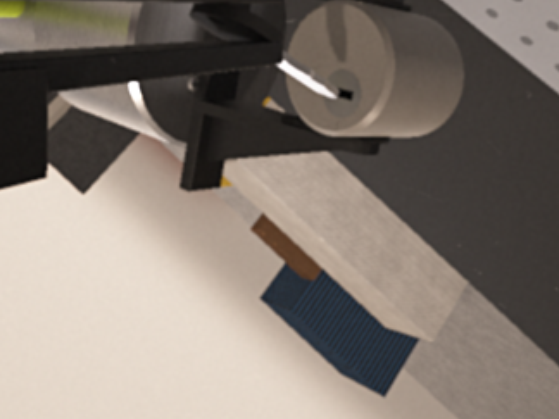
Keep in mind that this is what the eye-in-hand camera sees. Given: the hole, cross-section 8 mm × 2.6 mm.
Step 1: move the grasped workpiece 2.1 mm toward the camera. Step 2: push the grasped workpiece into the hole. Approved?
No. That move goes the wrong way. Swing the grasped workpiece's tail end 19.1° down in the image and 3.8° away from the camera, pivoting on its leading end. Twist it 2.4° clockwise, as seen from its tail end. Shift the grasped workpiece 2.1 mm away from the camera. Then slide it straight in.

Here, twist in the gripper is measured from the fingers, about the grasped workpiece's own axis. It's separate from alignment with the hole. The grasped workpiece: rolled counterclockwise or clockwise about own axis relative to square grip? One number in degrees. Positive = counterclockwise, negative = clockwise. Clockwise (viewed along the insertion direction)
-4.6

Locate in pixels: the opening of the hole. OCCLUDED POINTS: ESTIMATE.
(341,93)

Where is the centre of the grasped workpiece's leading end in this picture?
(334,93)

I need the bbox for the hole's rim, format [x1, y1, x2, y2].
[329, 86, 353, 101]

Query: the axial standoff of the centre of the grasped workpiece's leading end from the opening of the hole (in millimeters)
5.7 mm

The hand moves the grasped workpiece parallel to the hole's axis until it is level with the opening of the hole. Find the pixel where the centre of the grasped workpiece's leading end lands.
(347,94)

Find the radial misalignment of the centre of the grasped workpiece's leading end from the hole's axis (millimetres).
2.2 mm
